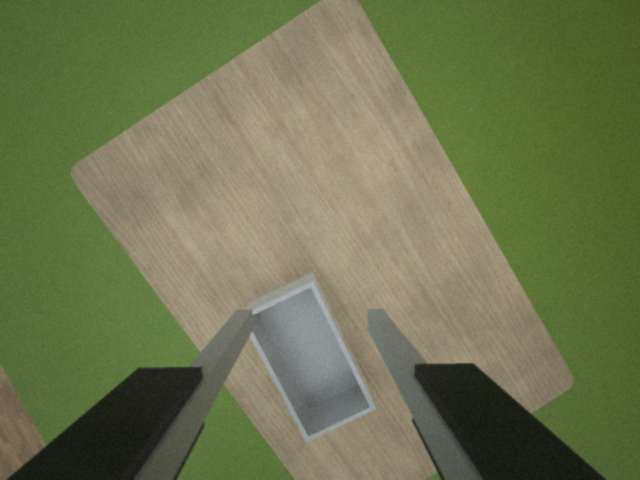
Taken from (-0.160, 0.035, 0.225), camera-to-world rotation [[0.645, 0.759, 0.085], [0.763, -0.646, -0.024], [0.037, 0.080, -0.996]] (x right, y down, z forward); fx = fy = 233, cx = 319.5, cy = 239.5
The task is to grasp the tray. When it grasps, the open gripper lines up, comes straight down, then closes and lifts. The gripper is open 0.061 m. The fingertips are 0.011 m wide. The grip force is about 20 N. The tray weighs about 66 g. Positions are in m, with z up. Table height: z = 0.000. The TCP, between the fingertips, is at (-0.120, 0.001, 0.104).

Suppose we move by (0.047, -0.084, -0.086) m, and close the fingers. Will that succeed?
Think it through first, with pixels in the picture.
Open fingertips: (241, 375) and (307, 374)
Their height above the table: 0.018 m
Way in: clear.
The fingers overlap it by 0.016 m from their tips.
Width at the pads: 0.009 m
Once gripped, the pads press on it head-on.
Weight: about 66 g
Center of mass: (309, 350), 0.033 m horizontally from the middle of where it's gripped
The pads can hold that.
Answer: Yes.

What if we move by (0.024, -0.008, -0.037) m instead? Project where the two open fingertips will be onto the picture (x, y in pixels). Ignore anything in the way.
(280, 329) and (367, 328)

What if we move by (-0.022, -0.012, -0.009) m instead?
(214, 297) and (323, 297)

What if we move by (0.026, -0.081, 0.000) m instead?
(172, 449) and (284, 446)

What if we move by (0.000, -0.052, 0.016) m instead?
(158, 406) and (290, 403)

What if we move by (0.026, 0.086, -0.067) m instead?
(375, 241) and (448, 241)

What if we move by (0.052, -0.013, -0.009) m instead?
(300, 391) and (402, 389)

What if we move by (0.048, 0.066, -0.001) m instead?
(403, 305) and (512, 305)
